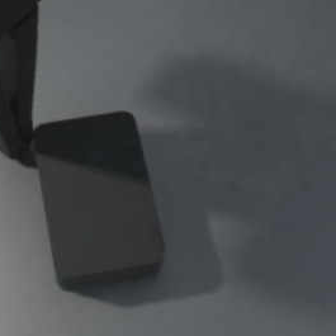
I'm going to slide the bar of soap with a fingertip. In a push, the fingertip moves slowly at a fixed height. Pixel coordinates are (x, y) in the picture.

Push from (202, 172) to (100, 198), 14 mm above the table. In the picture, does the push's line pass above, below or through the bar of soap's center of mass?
Through it

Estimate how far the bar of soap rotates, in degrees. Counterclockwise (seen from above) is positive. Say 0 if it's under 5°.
0
